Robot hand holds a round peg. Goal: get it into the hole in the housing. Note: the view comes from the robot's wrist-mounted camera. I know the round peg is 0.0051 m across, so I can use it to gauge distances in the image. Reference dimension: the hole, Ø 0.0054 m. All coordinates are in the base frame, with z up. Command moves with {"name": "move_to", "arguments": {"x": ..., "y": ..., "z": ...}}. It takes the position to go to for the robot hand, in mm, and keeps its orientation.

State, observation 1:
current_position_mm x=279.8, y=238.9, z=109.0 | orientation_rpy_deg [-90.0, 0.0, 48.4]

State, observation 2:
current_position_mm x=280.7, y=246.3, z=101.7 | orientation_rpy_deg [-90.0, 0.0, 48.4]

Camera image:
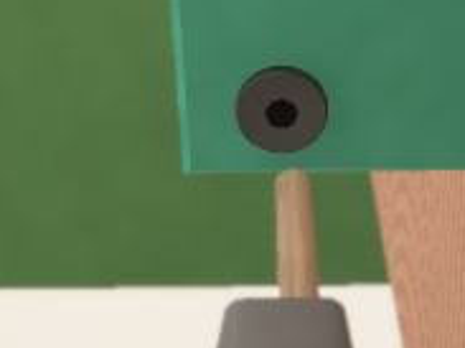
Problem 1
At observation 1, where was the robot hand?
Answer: x=279.8, y=238.9, z=109.0
